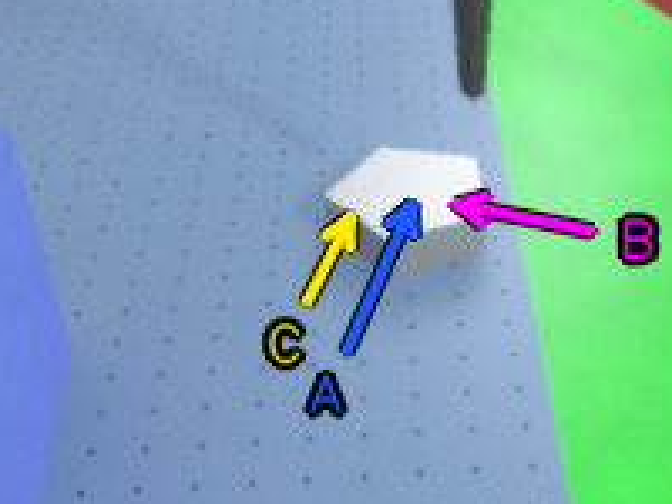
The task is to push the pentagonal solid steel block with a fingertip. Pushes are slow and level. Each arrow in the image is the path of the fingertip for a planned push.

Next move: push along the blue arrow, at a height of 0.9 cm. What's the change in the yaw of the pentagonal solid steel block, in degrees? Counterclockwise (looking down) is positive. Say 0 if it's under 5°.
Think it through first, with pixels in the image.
The push goes from (347, 350) to (412, 205).
In the image, it goes mostly up.
The center of mass is at (412, 208).
The push's line passes through the center of mass.
Pushing up, through the center of mass, slides it with almost no turn.
Answer: 0
